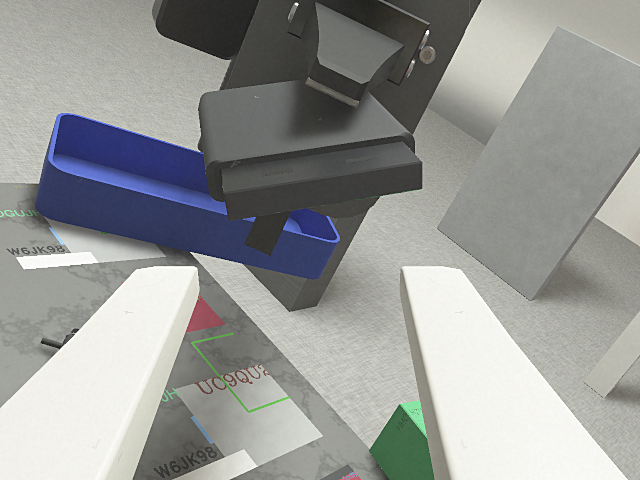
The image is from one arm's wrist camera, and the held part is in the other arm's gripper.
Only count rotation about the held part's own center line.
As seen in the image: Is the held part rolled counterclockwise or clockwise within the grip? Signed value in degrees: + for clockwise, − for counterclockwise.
-29
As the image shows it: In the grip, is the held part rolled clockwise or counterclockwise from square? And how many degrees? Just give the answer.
Counterclockwise, 29°
